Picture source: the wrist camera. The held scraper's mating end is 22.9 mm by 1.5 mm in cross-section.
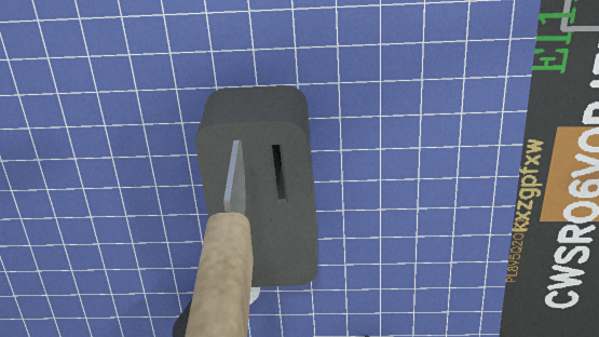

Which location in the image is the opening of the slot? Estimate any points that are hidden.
(278, 174)
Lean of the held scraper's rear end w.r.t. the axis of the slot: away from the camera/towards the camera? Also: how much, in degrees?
towards, 4°
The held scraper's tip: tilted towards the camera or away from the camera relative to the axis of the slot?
away
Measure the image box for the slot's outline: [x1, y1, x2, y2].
[271, 146, 285, 200]
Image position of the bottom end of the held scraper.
(241, 158)
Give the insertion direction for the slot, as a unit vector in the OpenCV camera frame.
[0.03, -0.45, 0.89]
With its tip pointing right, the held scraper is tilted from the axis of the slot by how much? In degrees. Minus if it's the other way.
-1
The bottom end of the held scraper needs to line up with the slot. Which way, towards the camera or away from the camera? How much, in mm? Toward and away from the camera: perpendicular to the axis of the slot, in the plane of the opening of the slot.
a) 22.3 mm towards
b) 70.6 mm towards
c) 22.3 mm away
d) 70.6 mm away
c
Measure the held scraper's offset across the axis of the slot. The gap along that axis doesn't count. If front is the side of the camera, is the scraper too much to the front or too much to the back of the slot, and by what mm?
Too much to the front, 22.3 mm.
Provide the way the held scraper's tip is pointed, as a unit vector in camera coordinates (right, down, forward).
[0.00, -0.38, 0.92]
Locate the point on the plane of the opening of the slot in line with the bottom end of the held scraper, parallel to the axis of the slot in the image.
(248, 117)
